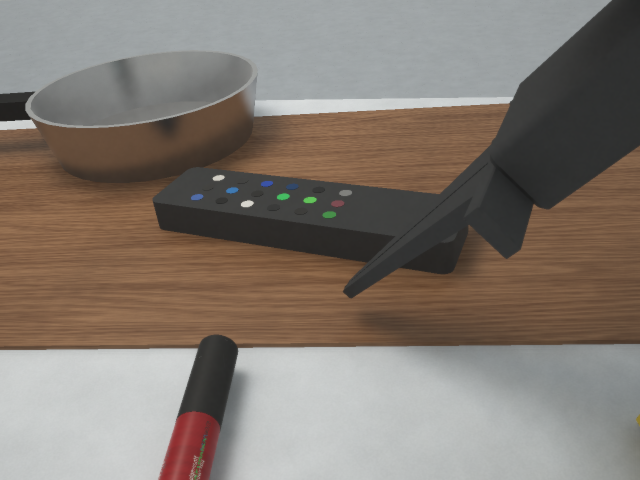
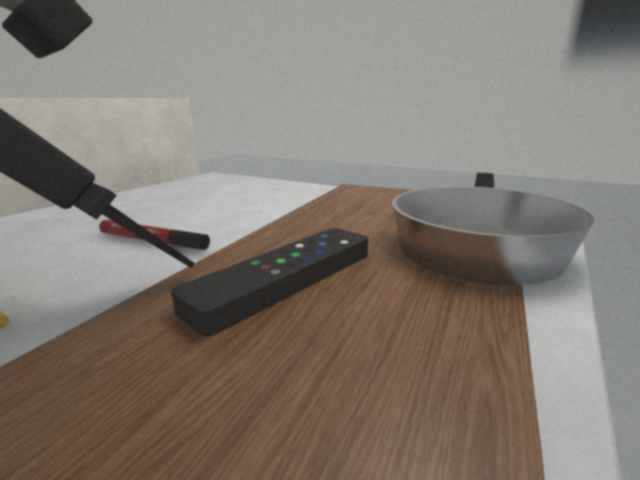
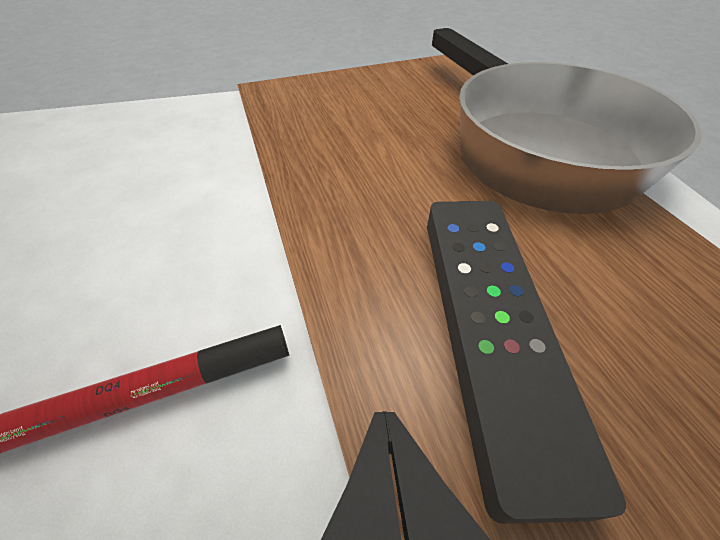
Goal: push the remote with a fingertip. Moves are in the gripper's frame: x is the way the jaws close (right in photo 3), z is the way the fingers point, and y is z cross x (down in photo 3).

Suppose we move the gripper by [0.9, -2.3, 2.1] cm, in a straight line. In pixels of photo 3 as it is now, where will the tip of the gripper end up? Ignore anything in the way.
[399, 350]

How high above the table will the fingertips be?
1.2 cm

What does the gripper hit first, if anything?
Nothing
